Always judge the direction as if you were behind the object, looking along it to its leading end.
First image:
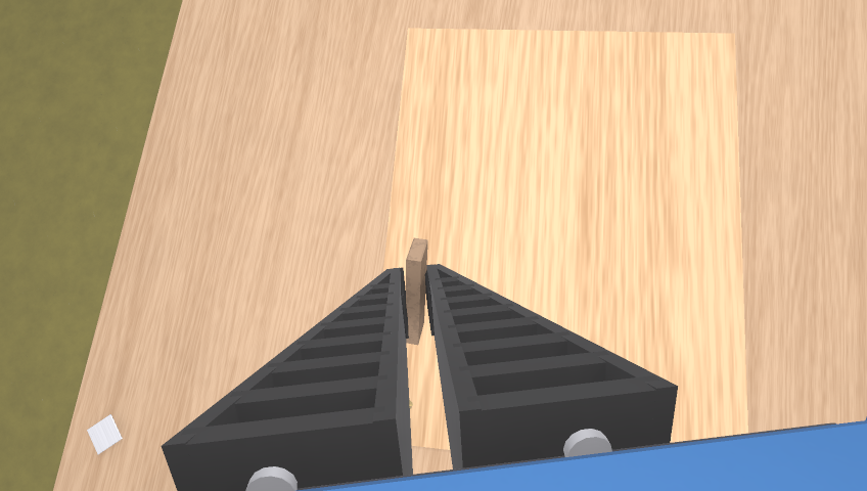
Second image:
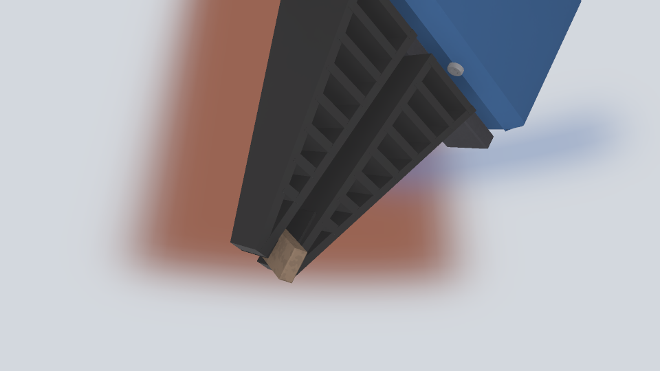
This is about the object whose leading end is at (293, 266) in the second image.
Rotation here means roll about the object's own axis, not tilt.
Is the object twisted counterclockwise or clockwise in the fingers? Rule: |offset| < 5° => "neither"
clockwise
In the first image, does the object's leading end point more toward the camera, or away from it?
away
